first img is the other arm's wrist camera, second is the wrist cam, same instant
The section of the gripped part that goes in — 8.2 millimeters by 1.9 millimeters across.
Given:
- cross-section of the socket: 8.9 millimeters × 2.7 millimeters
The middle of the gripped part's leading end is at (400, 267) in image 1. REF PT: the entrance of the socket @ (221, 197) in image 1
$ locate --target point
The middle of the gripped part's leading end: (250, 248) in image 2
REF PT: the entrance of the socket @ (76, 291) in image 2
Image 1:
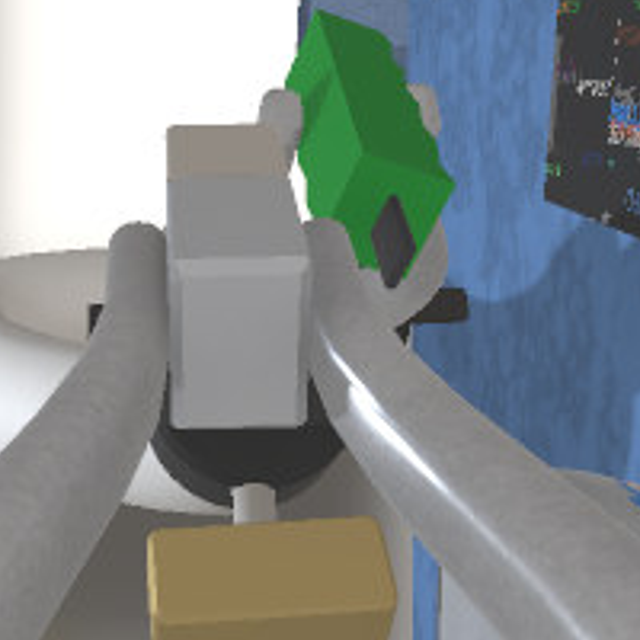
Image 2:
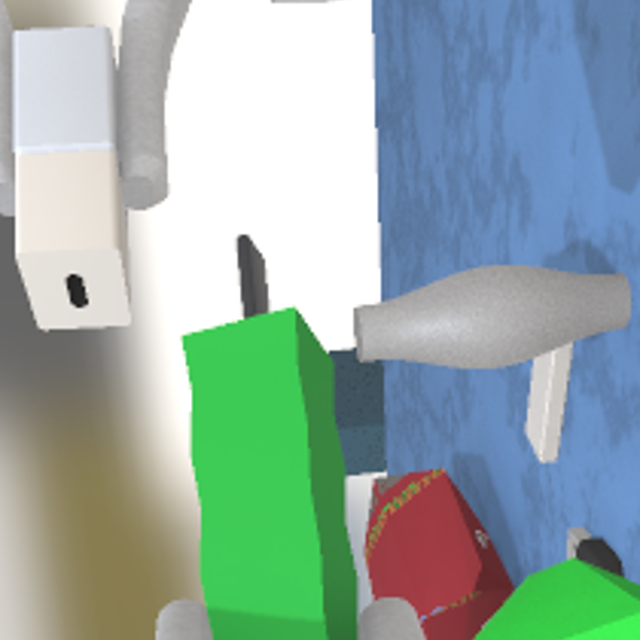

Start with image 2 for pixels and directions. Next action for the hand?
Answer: Tilt the gripped part's back end 3° to the near side, pivoting on its tip. Roll it 21° clockwise, as seen from its back end. Shift the gripped part 25.1 mm left and 13.7 mm to the far side. Then push it straight in.

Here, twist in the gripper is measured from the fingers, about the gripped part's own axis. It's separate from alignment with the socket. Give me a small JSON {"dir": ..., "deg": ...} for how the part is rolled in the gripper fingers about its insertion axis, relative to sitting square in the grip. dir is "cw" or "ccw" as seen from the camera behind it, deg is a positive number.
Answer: {"dir": "ccw", "deg": 21}

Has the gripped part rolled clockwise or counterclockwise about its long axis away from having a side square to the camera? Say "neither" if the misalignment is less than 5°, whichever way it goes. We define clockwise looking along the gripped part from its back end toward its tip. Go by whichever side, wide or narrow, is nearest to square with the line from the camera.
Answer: counterclockwise
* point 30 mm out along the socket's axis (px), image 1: (212, 119)
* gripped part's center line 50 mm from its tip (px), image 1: (355, 126)
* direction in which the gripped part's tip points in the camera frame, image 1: [0.00, 0.49, -0.87]
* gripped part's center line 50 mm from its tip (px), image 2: (284, 599)
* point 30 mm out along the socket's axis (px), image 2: (81, 477)
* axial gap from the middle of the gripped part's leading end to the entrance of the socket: 2.8 mm
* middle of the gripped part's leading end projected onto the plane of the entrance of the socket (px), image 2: (249, 230)
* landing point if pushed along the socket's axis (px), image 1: (404, 276)
